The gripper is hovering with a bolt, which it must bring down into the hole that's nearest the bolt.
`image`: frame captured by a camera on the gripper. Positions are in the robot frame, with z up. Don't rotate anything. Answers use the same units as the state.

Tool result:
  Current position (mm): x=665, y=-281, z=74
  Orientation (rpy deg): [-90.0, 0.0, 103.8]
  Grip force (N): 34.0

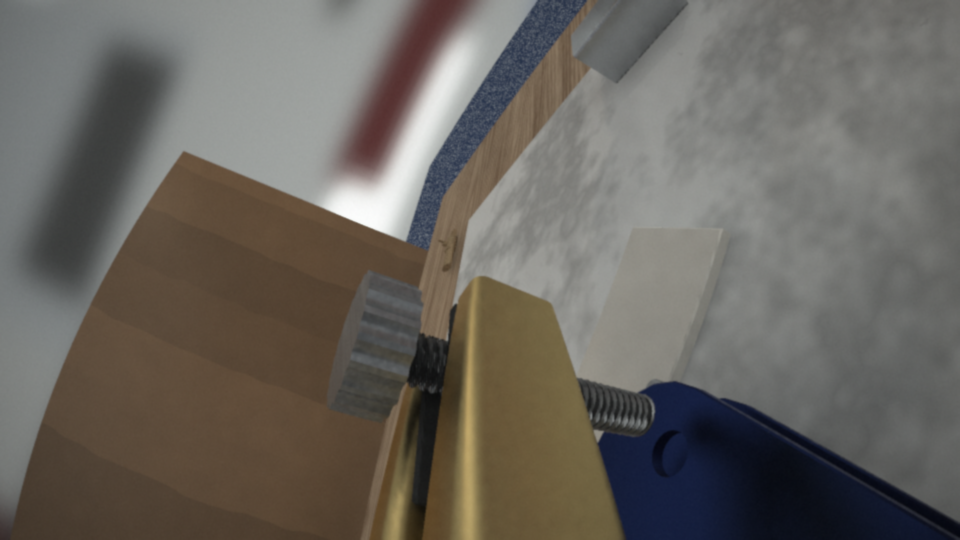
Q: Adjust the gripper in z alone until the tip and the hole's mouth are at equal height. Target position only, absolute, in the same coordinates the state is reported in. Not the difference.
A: x=665, y=-281, z=65
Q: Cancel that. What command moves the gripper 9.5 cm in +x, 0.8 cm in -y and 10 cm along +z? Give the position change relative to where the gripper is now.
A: x=95, y=-8, z=100
